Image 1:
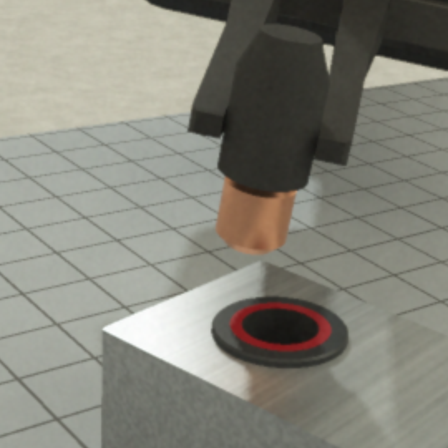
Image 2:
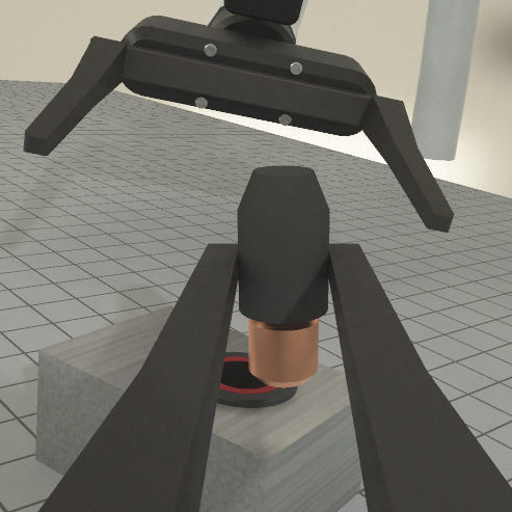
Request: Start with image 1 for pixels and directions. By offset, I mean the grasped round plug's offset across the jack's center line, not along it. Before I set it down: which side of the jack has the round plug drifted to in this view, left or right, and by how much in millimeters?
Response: Left, 7 millimeters

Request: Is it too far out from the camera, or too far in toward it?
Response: Too far out from the camera, 16 mm.

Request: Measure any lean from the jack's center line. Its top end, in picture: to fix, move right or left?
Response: left

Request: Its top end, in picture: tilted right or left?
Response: right

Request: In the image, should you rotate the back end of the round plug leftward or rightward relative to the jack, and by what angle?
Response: Leftward, 7°
